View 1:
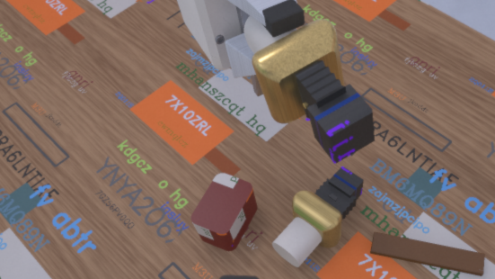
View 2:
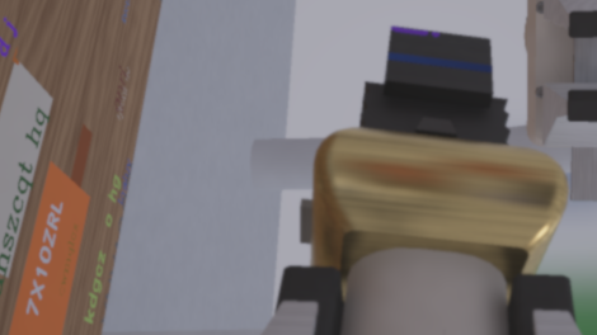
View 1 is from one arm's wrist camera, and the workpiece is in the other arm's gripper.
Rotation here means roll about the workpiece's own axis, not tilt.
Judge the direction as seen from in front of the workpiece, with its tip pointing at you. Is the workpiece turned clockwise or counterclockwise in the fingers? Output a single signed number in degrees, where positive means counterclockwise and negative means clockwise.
6.9

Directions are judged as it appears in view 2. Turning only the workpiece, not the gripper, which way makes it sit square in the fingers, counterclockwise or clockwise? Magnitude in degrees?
6.9° counterclockwise

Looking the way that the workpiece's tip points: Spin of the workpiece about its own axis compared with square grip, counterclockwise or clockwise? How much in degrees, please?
6.9° clockwise

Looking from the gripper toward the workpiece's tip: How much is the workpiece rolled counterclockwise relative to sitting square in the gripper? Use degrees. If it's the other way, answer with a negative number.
-6.9
